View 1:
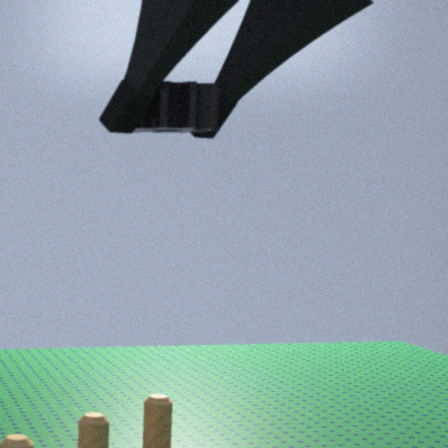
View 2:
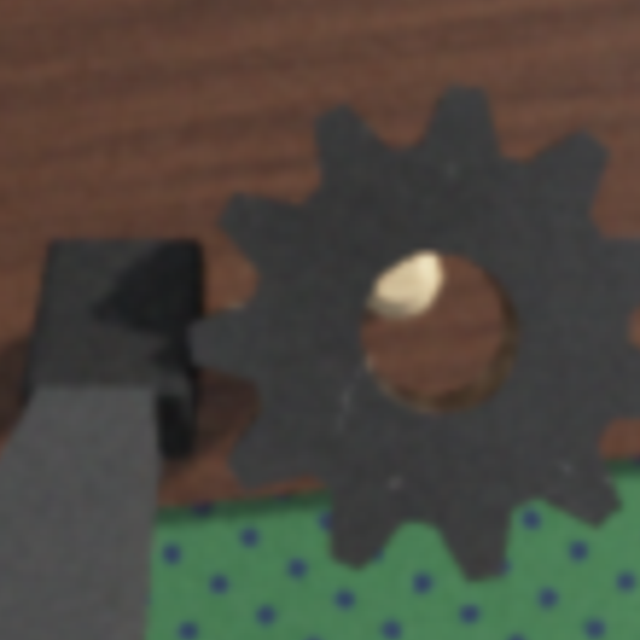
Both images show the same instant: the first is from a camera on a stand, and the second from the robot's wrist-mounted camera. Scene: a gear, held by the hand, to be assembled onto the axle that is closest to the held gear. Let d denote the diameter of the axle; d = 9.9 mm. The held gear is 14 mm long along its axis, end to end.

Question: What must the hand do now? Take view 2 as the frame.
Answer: It's lined up and straight, so guide it straight on.
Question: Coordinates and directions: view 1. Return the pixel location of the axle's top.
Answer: (158, 396)
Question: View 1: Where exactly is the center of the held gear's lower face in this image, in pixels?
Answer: (167, 130)
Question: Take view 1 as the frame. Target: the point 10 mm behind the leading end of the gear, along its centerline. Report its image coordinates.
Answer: (168, 99)
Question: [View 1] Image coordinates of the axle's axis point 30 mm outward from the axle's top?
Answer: (161, 310)
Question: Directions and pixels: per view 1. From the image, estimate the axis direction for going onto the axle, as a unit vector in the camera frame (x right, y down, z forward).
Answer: [-0.01, 0.99, 0.17]
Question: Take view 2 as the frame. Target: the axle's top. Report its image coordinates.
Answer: (397, 276)
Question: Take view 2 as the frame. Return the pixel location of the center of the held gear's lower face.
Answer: (430, 321)
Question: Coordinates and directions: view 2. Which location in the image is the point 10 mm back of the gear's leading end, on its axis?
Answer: (437, 330)
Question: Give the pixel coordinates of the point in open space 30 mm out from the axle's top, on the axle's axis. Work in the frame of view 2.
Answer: (405, 286)
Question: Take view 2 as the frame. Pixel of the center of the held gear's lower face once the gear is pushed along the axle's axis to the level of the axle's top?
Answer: (398, 277)
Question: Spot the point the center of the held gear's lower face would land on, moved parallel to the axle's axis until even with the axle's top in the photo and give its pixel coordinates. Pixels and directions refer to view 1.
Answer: (158, 396)
